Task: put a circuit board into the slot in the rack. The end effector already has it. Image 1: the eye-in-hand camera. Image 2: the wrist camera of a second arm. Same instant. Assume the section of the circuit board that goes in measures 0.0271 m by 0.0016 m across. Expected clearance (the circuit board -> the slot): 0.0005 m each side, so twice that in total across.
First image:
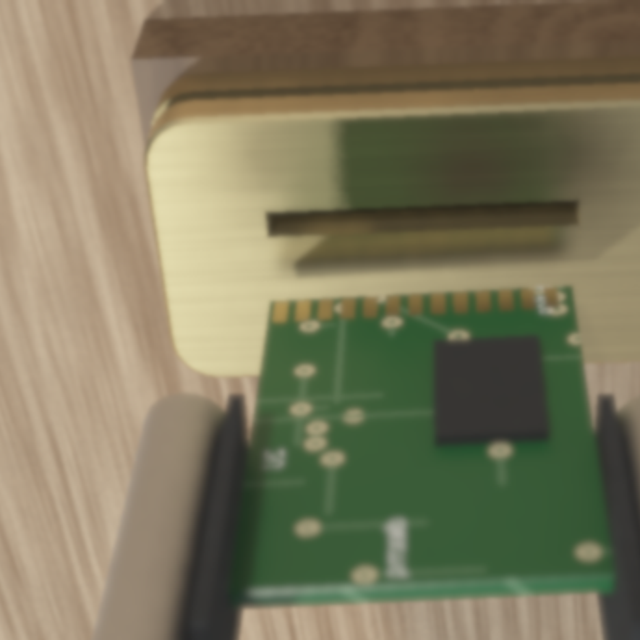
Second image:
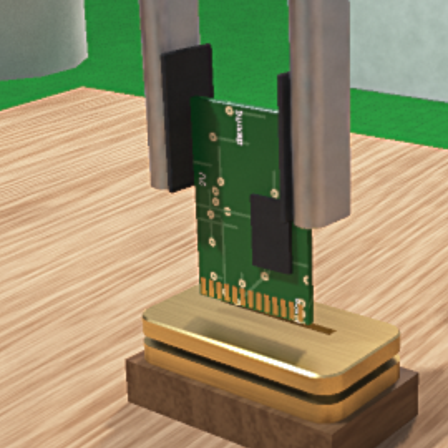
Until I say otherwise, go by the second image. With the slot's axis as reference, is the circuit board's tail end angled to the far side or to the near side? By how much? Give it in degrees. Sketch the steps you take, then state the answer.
Tip at (255, 308)
30 mm back along its center line: (250, 162)
If it were straight, that would be at (250, 163)
The difference has a component of 0.6 px to the far side
At about 1.61 px/mm, that's 0.6 / 1.61 = 0.4 mm
Its tail end leans asin(0.4 / 30) = 1° that way, so its tip points to the near side
Final answer: 1° to the far side
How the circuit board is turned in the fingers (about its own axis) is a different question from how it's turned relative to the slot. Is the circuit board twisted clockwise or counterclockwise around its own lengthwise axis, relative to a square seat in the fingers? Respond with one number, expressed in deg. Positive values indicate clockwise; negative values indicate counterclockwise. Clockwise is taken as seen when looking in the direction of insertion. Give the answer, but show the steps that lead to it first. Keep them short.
Across its tip, its midline runs from (202, 293) to (311, 324)
Square in the fingers, that would run from (205, 292) to (308, 325)
So it's rolled about 3° counterclockwise
Final answer: -3
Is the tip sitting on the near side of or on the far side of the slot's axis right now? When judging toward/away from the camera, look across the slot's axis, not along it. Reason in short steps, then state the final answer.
The second image: tip at (255, 308), slot at (277, 315)
The first image: tip at (421, 299), slot at (422, 218)
Let g be the gap along the axis, d the offset away from the second image's camera, and s the offset to the right in the second image
s ≈ -4.2 mm
In the second image it looks 1.5 mm out along the axis: 0.91 g + 0.42 d = 1.5
In the first image it looks 7.1 mm out along the axis: 0.46 g - 0.67 d - 0.58 s = 7.1
Solving: g = 3.7 mm, d = -4.4 mm
Final answer: Near side
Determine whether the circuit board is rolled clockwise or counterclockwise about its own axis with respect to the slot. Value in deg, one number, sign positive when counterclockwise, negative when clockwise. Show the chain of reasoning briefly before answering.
Across its tip, its midline runs from (202, 293) to (311, 324)
Matched to the slot, that would run from (203, 293) to (310, 325)
So it's rolled about 1° counterclockwise
Final answer: +1
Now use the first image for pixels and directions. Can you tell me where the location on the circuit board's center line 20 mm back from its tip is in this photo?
(421, 425)
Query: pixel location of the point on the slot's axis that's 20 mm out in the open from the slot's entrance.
(425, 336)
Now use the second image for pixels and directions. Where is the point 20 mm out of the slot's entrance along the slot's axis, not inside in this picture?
(274, 222)
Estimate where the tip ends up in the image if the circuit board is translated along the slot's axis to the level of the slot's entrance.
(256, 325)
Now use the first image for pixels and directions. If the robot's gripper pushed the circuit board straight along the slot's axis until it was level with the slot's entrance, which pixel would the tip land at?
(420, 279)
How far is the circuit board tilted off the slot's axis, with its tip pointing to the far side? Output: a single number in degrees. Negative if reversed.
0
